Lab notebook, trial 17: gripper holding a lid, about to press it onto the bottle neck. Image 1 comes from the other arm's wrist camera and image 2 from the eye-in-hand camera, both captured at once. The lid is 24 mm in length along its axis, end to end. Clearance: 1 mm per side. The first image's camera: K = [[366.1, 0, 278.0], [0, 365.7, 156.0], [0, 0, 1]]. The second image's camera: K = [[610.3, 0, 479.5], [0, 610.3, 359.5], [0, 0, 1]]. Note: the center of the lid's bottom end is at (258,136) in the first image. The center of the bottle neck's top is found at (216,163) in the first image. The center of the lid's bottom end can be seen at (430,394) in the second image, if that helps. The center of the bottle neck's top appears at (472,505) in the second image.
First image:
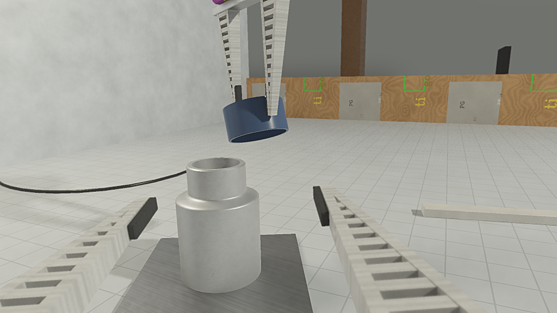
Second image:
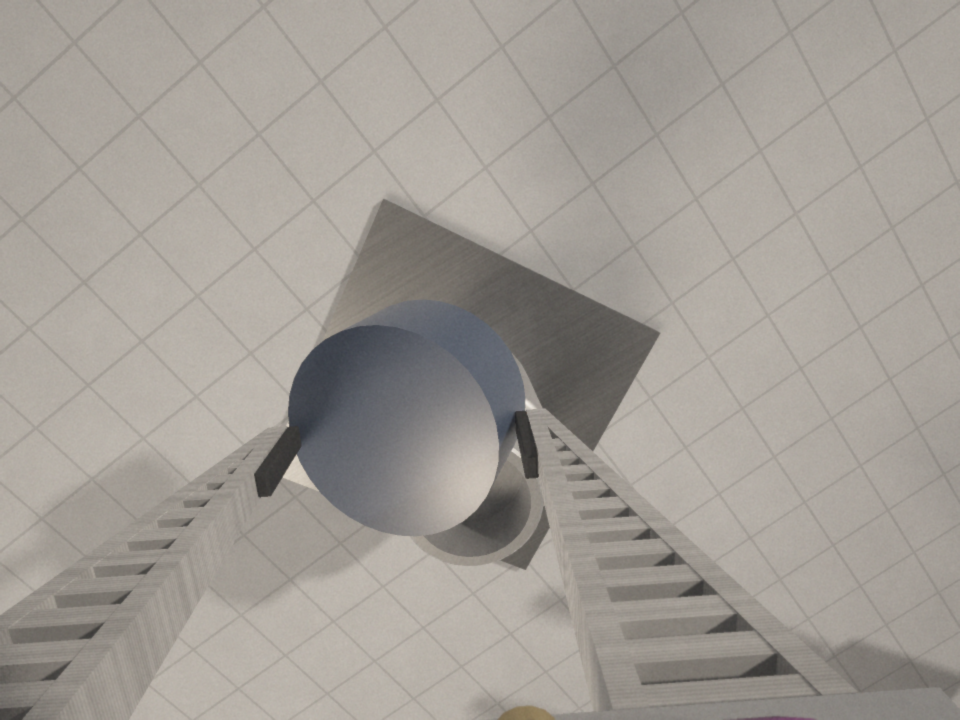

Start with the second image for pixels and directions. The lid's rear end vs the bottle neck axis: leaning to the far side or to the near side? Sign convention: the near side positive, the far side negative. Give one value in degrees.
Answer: -0.6

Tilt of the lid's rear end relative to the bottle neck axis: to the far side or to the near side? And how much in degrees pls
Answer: 0.6 deg to the far side

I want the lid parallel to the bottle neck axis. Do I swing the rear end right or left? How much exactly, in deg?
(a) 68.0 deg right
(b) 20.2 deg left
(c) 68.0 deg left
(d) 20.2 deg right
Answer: d

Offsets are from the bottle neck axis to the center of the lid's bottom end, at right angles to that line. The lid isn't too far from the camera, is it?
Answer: No, it isn't.
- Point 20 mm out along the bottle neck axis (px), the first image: (214,133)
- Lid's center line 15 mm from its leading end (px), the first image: (255,116)
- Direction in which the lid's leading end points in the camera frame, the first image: [0.20, 0.98, -0.09]
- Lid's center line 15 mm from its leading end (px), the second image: (405,419)
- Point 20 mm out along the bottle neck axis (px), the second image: (476,547)
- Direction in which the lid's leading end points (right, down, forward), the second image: [0.28, -0.30, 0.91]
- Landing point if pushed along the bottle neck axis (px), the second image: (431,376)
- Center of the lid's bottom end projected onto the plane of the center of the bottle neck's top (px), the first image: (259,154)

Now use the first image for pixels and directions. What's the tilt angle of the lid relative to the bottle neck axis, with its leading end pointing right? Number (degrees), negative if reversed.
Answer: +8.7

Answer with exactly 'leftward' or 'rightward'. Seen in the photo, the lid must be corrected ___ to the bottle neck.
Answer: leftward

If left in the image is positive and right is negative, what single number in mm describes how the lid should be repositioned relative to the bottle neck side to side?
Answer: +30.9 mm
